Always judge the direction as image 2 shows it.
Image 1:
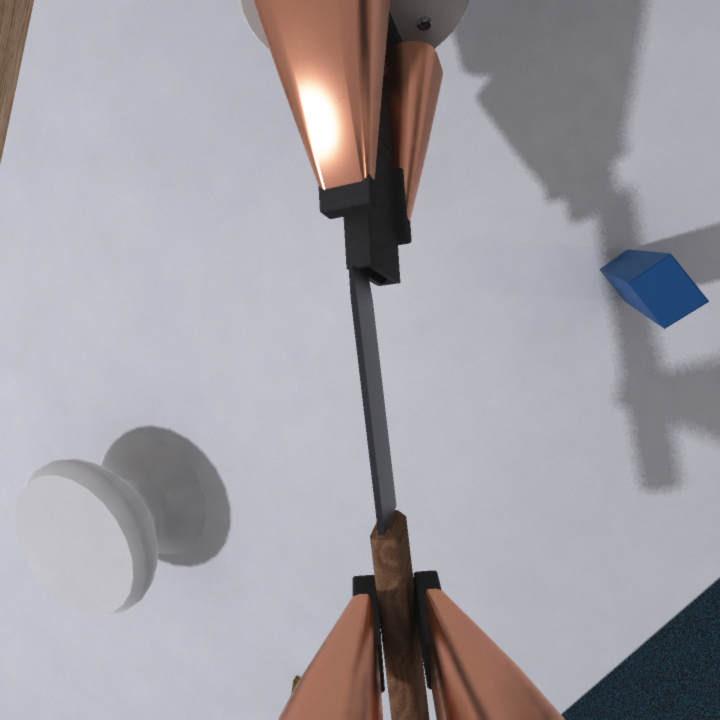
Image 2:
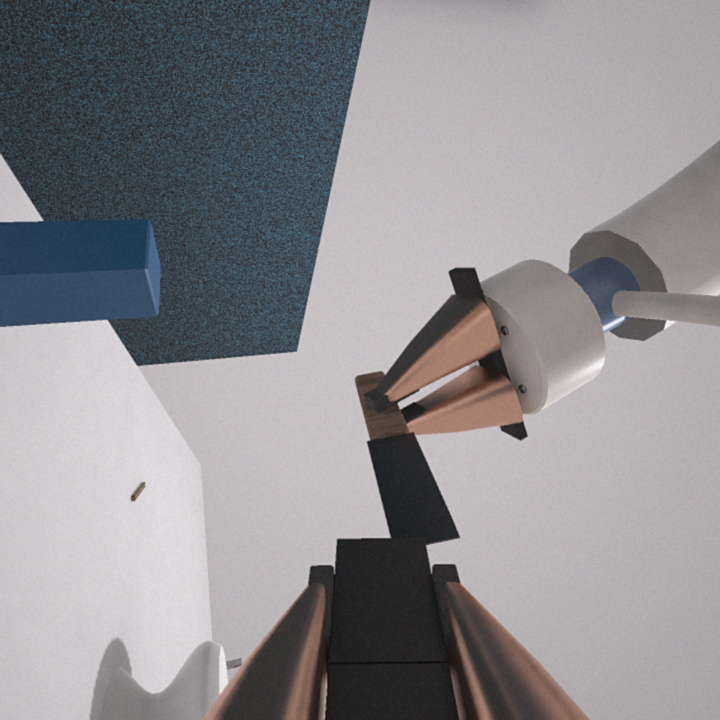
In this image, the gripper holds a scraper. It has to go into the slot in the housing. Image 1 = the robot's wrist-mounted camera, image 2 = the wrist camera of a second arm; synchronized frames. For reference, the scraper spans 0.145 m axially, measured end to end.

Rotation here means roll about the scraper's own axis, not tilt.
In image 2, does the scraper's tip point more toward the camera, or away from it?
Toward

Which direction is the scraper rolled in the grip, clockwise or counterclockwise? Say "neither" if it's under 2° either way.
Clockwise
